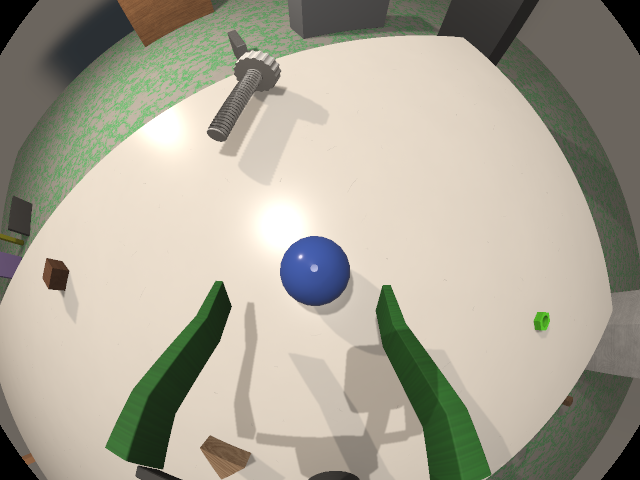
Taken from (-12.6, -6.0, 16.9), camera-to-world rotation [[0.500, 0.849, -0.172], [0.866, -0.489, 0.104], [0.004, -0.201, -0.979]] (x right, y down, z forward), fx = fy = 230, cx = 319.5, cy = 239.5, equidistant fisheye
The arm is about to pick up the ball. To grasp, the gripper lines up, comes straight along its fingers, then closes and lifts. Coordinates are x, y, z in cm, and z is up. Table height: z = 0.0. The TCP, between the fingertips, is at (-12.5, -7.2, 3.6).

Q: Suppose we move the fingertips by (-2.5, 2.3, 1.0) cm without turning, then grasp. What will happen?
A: It slips out of the fingers as they lift.

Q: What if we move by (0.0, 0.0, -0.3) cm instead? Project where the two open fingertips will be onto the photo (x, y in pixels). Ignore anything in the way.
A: (229, 294) and (377, 298)

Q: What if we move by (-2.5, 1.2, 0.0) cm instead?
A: (226, 249) and (374, 251)
